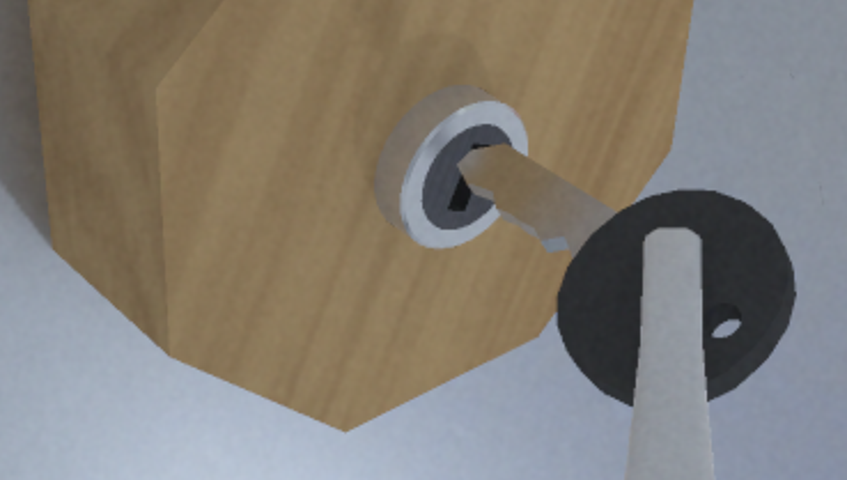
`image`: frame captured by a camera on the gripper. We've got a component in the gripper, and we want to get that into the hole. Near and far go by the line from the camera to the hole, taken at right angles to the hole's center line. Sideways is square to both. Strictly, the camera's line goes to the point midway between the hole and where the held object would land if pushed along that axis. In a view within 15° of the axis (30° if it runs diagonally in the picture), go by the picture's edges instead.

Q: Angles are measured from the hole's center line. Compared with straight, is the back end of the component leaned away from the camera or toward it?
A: Toward the camera
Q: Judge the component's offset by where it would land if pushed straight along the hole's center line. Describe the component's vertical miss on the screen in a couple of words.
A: Too far up
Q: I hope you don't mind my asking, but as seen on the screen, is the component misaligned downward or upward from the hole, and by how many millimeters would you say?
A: Upward, 1.4 mm
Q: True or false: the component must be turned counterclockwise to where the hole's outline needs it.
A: True
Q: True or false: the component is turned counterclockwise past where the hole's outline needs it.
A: False
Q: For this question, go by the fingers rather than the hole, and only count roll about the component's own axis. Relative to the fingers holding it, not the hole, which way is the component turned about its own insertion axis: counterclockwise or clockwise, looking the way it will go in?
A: Counterclockwise
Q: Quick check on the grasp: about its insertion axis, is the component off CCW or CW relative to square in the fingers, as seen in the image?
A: CCW
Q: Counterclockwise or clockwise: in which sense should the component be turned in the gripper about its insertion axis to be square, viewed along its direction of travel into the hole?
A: Clockwise
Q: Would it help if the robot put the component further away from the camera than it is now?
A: Yes
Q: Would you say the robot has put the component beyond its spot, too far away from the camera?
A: No
